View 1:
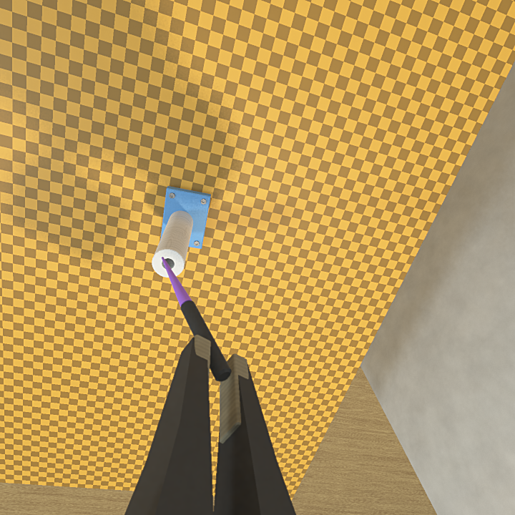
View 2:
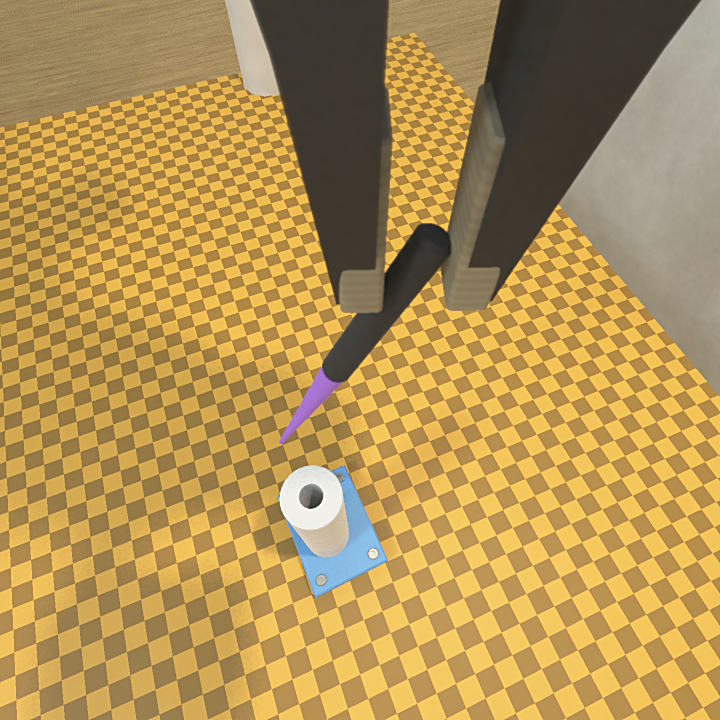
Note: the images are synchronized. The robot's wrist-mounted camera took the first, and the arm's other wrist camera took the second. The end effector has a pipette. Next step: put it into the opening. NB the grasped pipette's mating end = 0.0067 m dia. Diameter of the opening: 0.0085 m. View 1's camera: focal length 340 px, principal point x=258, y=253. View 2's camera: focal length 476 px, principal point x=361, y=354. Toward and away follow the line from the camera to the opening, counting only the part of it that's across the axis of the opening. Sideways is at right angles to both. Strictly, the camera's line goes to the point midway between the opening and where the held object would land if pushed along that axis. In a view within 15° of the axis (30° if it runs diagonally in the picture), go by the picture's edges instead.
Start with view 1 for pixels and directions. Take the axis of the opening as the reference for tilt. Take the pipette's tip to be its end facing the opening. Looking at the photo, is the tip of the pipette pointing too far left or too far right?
It's pointing too far left.
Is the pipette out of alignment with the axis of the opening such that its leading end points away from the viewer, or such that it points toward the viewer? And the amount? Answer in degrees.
1 degree toward
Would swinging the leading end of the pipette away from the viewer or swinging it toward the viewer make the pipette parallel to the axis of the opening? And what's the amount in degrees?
1 degree away
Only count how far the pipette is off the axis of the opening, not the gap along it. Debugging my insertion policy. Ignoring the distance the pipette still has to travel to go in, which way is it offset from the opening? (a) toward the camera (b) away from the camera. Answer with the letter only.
a
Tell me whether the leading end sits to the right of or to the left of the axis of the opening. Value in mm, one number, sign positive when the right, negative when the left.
-5
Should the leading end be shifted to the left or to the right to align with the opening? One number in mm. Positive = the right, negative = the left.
+5
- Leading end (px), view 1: x=162, y=257
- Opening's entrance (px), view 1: x=168, y=263
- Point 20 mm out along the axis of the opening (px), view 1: x=163, y=278
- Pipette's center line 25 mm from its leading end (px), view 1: x=175, y=281
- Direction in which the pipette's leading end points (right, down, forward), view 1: [-0.48, -0.53, 0.70]
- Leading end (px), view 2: x=281, y=442
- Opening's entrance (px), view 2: x=311, y=496
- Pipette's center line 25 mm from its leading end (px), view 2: x=307, y=407
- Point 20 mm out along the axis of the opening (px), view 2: x=304, y=481
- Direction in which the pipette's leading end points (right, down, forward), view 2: [-0.42, 0.52, 0.75]
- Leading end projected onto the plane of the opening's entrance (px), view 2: x=289, y=461
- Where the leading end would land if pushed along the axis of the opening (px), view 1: x=167, y=244
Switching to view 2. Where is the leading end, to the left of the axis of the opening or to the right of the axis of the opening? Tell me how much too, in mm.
2 mm left
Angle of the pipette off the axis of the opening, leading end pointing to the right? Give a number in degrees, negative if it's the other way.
-25
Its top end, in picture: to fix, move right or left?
left
